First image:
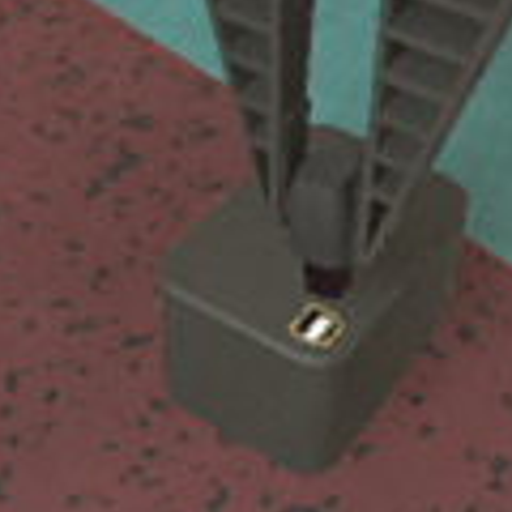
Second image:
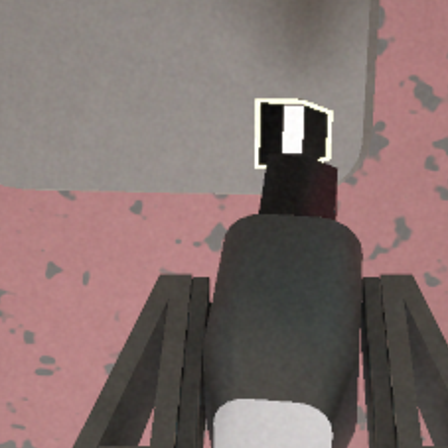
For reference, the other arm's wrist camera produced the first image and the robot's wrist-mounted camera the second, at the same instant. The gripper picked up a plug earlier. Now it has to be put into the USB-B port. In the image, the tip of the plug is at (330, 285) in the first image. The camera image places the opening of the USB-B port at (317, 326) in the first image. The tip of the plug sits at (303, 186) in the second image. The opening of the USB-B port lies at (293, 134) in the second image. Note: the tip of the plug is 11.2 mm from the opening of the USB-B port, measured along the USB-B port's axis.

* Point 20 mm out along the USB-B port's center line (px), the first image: (323, 260)
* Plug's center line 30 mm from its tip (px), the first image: (327, 171)
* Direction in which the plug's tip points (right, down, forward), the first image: [0.04, 0.72, 0.69]
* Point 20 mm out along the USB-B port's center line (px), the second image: (294, 264)
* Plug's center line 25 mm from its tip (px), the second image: (279, 388)
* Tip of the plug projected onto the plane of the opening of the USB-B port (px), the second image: (301, 119)
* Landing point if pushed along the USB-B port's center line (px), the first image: (326, 321)
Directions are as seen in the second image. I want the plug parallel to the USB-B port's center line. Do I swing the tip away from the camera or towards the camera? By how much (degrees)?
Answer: 0 degrees
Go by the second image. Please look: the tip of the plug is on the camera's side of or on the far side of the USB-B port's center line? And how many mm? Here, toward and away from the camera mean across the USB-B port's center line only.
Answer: Camera's side, 2 mm
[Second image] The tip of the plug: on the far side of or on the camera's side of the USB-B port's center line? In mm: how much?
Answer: Camera's side, 2 mm
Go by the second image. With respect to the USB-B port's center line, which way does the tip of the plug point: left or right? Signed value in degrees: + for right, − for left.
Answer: 5
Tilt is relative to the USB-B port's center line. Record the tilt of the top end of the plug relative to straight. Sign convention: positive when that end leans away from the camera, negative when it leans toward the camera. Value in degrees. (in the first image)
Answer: 2°
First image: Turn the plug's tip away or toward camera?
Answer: away
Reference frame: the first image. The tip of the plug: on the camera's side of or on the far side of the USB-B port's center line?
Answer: Far side
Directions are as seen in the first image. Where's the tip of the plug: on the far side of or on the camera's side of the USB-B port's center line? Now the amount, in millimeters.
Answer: Far side, 1 mm
